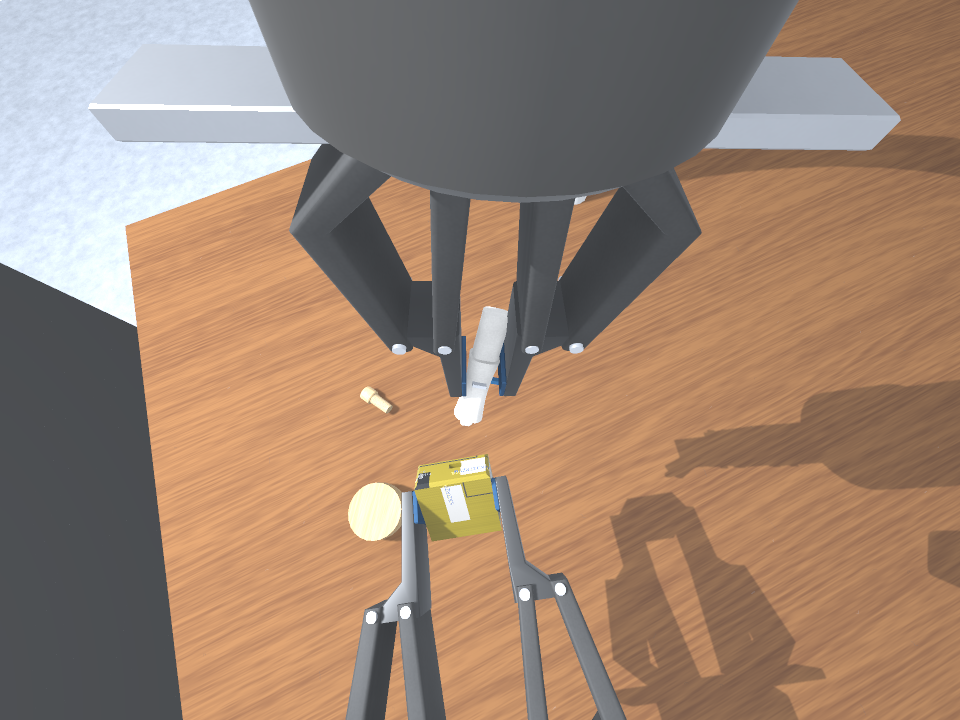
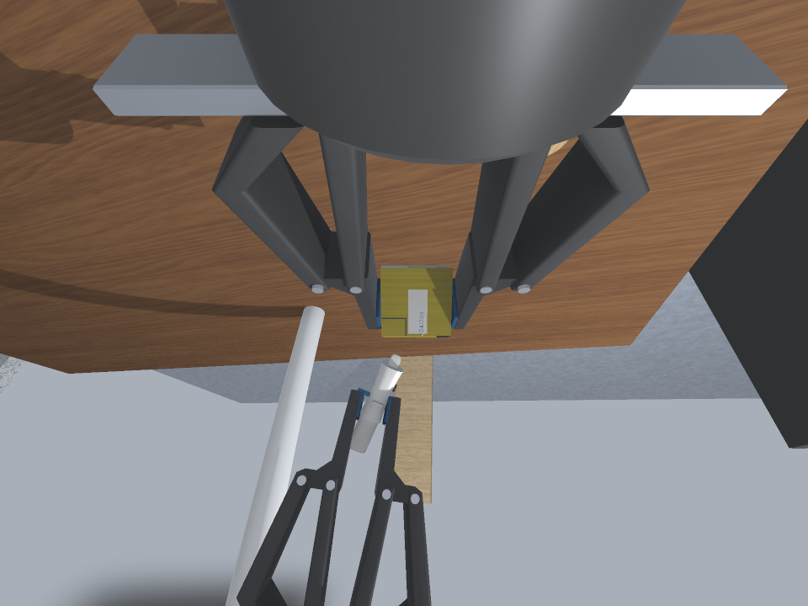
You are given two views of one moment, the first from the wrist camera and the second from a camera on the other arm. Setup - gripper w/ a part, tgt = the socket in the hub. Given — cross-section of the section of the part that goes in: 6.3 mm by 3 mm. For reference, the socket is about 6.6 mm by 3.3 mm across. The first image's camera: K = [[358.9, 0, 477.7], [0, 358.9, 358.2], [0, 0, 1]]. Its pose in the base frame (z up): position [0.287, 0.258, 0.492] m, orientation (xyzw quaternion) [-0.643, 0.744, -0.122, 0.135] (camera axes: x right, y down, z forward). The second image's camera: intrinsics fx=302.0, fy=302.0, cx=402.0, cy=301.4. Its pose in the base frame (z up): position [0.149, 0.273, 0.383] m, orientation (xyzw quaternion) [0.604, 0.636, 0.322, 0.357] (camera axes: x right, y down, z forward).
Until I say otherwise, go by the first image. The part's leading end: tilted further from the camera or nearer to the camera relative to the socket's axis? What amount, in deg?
further, 12°

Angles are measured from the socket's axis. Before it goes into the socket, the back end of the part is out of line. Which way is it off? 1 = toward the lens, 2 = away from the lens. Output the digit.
1

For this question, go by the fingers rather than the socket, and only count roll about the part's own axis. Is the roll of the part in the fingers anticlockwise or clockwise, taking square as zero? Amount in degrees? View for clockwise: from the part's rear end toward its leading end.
Hard to tell from this view: probably between 23° clockwise and 6° anticlockwise. I'd look again from closer, or from another side.

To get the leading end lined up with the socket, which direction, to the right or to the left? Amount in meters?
left, 0.0101 m

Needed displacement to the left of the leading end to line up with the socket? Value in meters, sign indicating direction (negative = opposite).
0.0101

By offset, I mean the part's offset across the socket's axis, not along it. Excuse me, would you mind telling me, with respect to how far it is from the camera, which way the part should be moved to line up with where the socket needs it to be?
Nearer the camera

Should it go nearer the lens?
Yes

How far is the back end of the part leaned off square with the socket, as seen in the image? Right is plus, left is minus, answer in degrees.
22°

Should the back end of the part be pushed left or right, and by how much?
Left, 22°

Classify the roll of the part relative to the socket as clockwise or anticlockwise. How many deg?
Can't tell exactly from this view: somewhere between 24° clockwise and 5° anticlockwise. I'd look again from closer, or from another side.

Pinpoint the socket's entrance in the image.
[455, 465]

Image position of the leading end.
[465, 424]

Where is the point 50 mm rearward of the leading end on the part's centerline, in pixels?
[489, 340]

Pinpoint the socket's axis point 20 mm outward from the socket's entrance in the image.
[446, 433]

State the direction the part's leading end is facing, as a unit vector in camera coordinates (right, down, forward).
[-0.23, 0.83, 0.51]

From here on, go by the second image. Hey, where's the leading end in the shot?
[397, 355]

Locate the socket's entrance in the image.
[412, 332]

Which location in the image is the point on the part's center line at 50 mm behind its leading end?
[365, 427]

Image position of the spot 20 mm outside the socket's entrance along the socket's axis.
[411, 365]

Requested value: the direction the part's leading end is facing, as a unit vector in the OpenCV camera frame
[0.40, -0.92, -0.06]

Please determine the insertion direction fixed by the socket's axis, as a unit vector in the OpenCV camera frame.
[0.00, -0.98, -0.21]

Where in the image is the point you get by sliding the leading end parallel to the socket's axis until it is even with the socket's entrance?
[397, 327]

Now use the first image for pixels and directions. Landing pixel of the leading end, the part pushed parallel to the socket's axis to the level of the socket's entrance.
[471, 451]

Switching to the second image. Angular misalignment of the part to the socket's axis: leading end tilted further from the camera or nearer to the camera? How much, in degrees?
further, 9°

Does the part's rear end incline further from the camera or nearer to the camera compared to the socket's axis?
nearer
